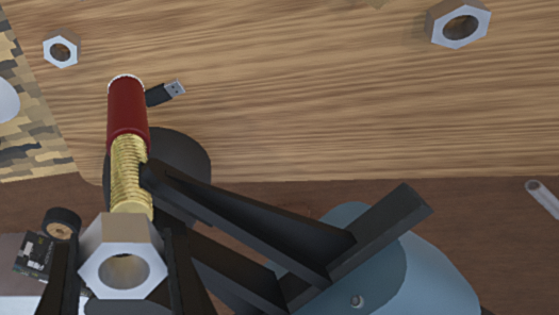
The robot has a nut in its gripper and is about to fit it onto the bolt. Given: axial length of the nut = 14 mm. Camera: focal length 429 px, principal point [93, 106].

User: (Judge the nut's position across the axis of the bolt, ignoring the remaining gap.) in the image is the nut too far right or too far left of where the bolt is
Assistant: too far left
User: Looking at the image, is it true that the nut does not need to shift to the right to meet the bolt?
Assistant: No
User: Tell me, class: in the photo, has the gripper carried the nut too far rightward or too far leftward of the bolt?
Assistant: It has carried it too far leftward.
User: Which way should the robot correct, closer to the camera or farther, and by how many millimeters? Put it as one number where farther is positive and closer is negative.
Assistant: -1.8 mm
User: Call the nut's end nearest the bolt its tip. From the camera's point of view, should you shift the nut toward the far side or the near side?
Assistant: The near side
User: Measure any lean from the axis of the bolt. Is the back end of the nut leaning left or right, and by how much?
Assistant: Right, 4°
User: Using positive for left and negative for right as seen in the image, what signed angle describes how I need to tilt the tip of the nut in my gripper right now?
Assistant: -4°
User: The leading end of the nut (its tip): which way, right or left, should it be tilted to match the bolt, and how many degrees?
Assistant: Right, 4°
